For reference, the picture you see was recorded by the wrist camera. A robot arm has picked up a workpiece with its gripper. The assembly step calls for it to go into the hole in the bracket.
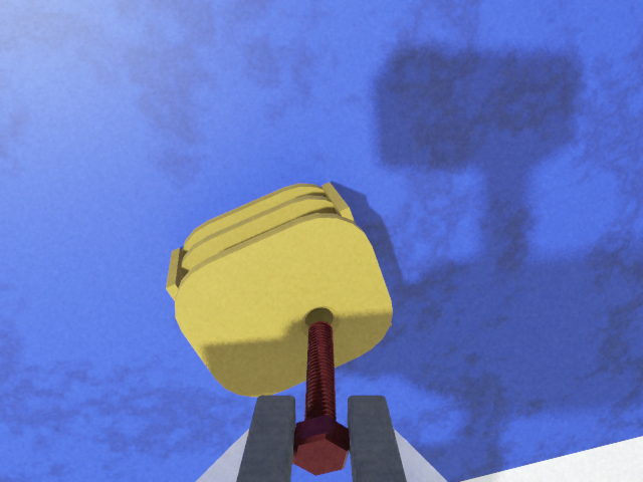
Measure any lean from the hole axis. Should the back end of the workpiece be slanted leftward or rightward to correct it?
It should be slanted rightward.
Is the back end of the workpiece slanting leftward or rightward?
It slants leftward.
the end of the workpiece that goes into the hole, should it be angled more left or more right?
left
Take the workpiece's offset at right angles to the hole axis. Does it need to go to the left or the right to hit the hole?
right
